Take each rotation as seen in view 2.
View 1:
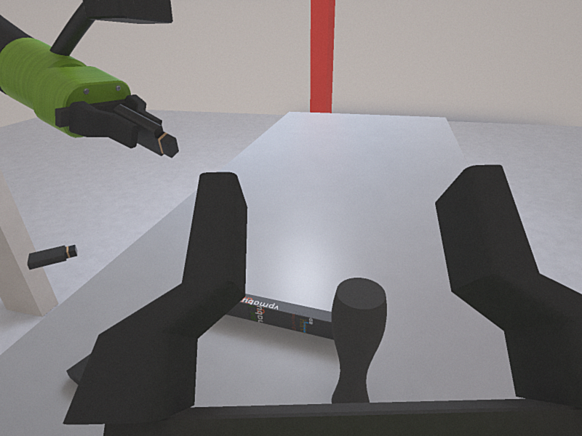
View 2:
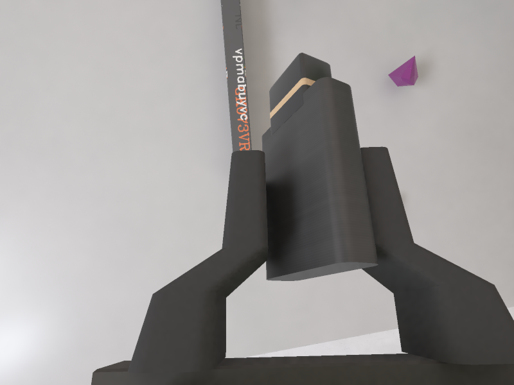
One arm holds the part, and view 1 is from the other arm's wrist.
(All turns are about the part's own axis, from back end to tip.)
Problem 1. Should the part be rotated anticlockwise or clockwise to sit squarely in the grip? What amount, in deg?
28 degrees anticlockwise
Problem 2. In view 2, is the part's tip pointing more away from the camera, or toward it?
away
